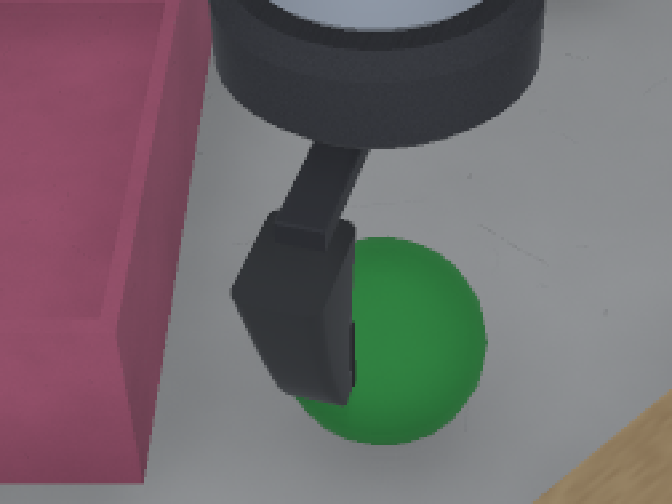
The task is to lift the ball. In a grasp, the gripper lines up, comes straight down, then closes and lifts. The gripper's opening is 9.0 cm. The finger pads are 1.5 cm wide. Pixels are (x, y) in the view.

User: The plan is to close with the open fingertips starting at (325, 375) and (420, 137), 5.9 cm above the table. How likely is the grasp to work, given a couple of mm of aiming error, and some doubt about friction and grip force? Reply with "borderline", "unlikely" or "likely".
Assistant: unlikely
